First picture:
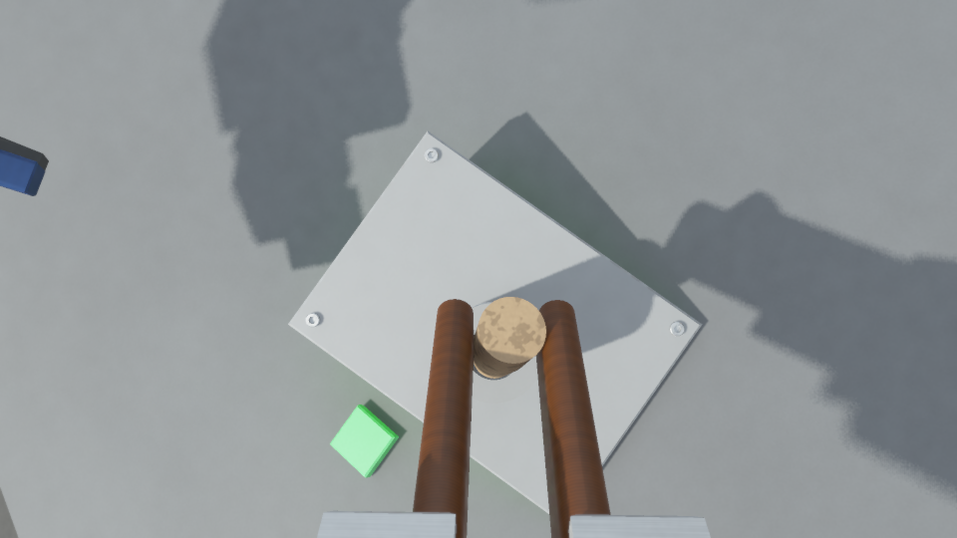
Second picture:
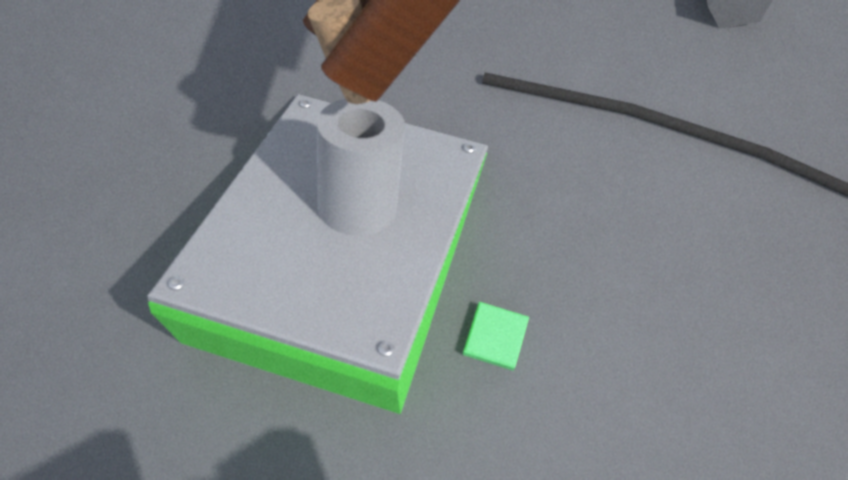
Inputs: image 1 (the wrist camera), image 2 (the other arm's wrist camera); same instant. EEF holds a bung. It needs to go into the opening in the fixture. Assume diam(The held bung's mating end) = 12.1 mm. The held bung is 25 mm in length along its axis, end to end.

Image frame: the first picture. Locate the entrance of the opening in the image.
x=493, y=353
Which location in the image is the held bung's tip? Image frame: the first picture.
x=494, y=357
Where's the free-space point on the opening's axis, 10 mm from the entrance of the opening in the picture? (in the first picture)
x=494, y=357
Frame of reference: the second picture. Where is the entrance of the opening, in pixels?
x=361, y=123
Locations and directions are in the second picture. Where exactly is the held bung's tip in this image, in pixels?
x=363, y=93
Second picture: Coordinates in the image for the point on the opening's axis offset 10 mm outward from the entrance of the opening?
x=362, y=93
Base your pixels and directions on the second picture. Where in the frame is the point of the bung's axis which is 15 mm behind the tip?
x=346, y=43
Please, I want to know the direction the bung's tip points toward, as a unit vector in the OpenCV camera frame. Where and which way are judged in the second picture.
[0.22, 0.69, 0.69]
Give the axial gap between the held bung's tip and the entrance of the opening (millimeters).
10.0
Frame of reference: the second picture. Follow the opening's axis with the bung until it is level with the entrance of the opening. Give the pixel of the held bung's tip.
x=361, y=123
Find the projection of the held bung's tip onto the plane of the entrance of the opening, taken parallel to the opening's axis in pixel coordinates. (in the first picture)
x=493, y=353
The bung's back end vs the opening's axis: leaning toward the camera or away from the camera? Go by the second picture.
Away
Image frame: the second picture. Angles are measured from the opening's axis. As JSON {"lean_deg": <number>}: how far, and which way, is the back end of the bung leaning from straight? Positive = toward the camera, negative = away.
{"lean_deg": -2.3}
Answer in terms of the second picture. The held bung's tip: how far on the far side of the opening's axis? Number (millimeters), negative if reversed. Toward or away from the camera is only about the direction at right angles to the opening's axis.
0.0
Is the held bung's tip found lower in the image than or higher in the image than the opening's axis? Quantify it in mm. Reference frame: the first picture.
0.0 mm
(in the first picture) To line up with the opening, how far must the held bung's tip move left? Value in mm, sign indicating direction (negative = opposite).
0.0
